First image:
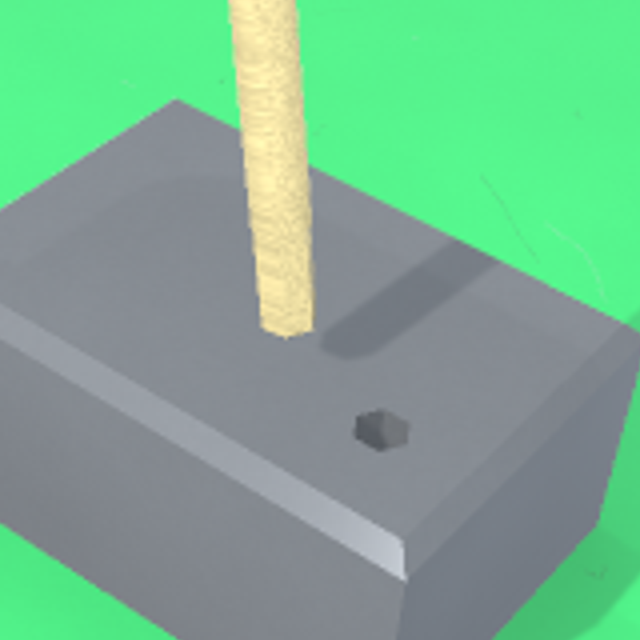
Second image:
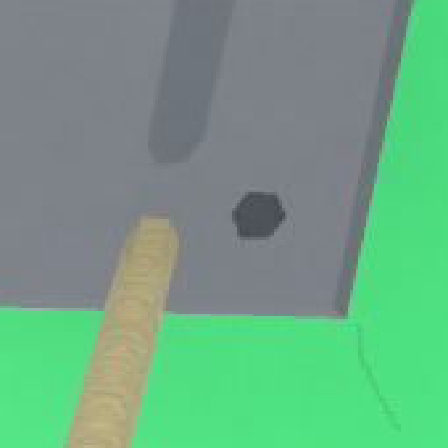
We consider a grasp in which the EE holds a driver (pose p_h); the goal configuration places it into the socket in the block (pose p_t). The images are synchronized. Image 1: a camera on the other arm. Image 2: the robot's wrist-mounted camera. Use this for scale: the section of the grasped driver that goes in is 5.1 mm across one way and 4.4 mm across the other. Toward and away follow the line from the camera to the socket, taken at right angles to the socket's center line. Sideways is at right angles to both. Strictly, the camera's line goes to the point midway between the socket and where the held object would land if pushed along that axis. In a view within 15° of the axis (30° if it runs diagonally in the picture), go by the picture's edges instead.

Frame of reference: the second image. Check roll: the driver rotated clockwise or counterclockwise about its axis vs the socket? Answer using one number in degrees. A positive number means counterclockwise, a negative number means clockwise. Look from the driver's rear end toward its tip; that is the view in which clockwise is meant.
0

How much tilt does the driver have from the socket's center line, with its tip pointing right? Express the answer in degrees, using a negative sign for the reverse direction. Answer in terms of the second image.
9
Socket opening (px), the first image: [381, 430]
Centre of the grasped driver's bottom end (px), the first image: [289, 323]
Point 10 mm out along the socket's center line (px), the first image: [393, 342]
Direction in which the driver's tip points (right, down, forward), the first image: [0.06, 0.77, 0.64]
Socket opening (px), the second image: [257, 215]
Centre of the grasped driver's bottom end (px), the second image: [153, 238]
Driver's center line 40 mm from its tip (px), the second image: [102, 426]
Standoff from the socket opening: 6.2 mm
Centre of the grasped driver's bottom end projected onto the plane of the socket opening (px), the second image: [148, 214]
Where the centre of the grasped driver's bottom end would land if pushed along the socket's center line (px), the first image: [285, 376]
